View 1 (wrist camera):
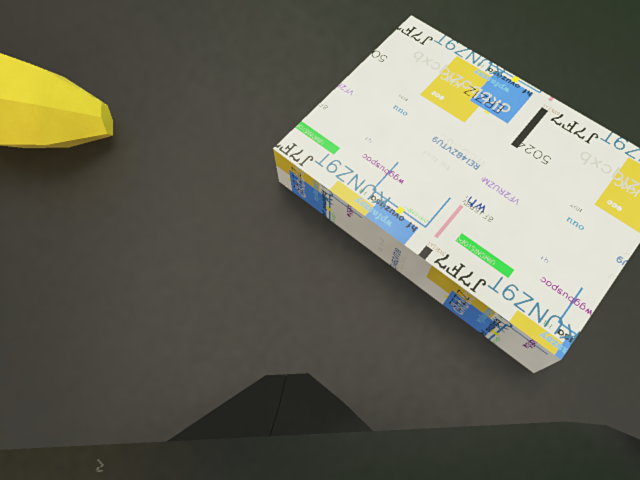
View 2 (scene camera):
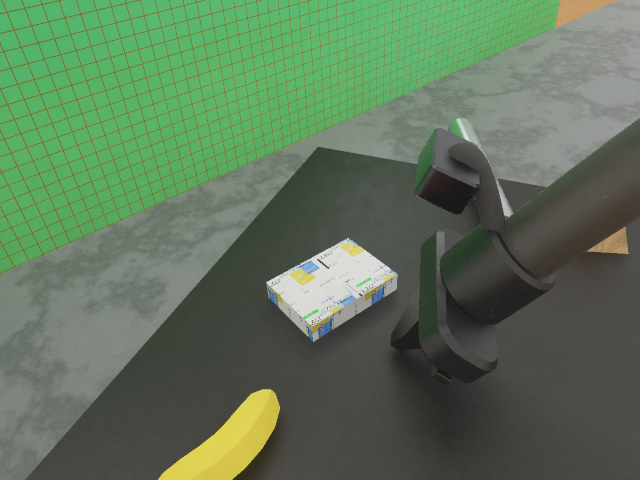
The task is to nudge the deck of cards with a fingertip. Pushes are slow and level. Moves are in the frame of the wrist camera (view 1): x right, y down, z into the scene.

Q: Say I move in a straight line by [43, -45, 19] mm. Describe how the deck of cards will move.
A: It slides along with almost no turn.

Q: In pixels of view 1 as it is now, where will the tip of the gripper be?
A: [442, 214]

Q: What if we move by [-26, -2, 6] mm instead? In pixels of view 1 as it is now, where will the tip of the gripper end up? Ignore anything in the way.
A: [192, 375]

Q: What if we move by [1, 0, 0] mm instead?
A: [294, 389]
